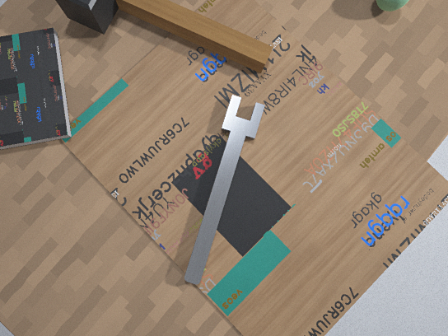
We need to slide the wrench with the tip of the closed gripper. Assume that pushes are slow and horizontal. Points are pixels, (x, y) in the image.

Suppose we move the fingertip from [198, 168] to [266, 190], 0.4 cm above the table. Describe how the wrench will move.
It slides, and turns clockwise by about 20° (seen from above).
